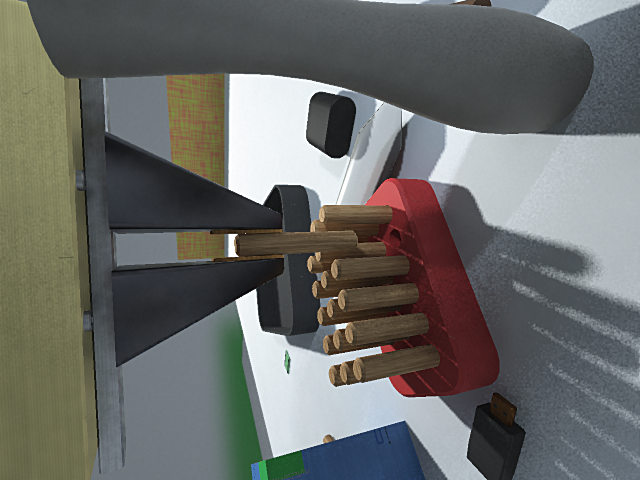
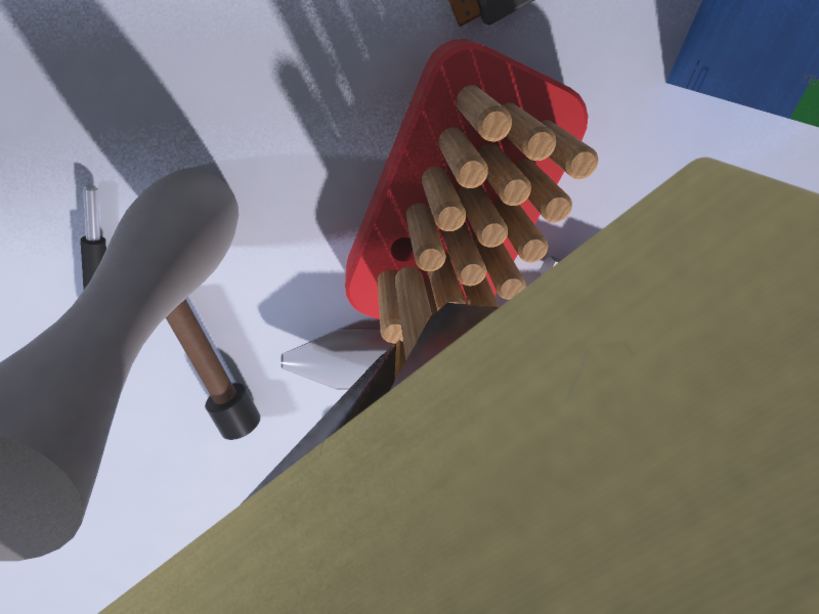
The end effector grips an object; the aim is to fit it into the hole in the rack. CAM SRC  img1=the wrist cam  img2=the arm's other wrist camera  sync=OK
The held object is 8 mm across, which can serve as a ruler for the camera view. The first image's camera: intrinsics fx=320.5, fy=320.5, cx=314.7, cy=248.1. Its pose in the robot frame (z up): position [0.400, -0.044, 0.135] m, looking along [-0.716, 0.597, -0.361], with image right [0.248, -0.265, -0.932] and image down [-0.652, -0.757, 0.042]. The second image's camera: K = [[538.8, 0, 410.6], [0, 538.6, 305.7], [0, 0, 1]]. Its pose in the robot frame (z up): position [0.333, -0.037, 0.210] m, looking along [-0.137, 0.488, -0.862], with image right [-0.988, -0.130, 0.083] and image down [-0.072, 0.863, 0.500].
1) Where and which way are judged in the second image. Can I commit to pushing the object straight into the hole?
Yes. It's lined up and straight, so guide it straight in.
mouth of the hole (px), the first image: (394, 238)
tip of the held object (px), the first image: (354, 240)
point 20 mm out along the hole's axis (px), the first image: (353, 240)
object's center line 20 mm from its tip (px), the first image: (307, 242)
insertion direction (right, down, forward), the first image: [0.93, -0.04, 0.36]
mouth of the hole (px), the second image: (403, 249)
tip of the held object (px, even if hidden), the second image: (408, 277)
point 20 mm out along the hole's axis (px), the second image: (409, 278)
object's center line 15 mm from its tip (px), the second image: (413, 303)
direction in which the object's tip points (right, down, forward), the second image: [-0.09, -0.50, 0.86]
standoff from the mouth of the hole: 19.4 mm
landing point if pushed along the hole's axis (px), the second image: (403, 249)
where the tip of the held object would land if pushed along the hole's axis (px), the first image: (394, 238)
